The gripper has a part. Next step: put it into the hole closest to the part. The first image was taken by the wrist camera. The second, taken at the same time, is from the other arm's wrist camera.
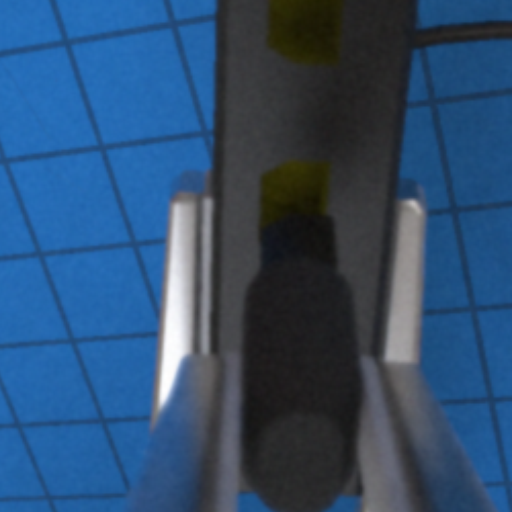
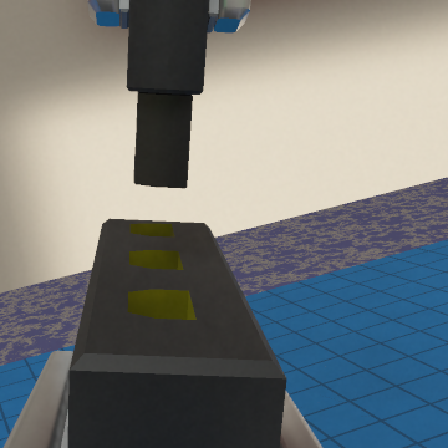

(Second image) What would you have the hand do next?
It's lined up and straight, so push it straight in.
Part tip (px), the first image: (294, 263)
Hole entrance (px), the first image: (293, 210)
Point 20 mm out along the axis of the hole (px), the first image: (295, 293)
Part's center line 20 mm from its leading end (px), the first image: (297, 360)
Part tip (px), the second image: (159, 181)
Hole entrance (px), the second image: (155, 259)
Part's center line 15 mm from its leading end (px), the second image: (164, 89)
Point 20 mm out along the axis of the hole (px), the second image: (161, 141)
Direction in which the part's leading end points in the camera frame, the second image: [-0.05, 0.96, 0.29]
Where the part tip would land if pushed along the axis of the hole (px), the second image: (155, 259)
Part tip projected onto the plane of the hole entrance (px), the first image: (293, 210)
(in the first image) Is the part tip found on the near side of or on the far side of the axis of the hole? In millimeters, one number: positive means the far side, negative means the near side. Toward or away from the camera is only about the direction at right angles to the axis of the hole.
0.0
